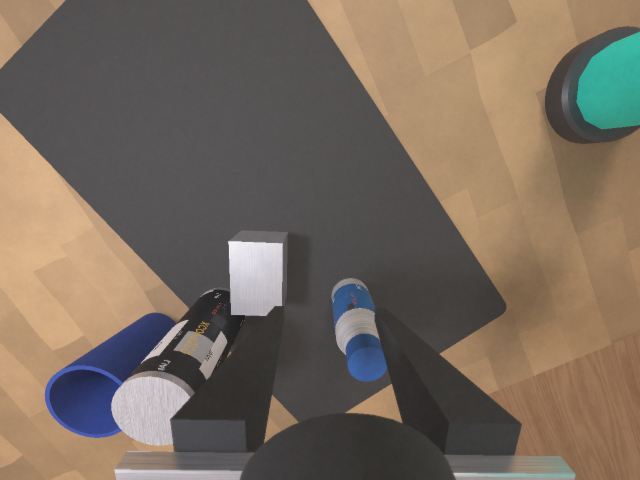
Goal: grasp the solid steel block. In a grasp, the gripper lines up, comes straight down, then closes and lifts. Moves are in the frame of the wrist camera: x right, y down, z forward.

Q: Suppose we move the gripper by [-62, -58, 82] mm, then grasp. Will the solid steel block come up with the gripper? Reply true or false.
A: false

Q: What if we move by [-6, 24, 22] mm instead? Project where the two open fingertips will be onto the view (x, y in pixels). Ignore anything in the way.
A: [279, 338] and [360, 340]

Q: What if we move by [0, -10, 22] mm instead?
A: [288, 290] and [368, 291]

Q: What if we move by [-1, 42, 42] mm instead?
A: [290, 352] and [363, 353]

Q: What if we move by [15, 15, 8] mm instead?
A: [308, 332] and [395, 333]
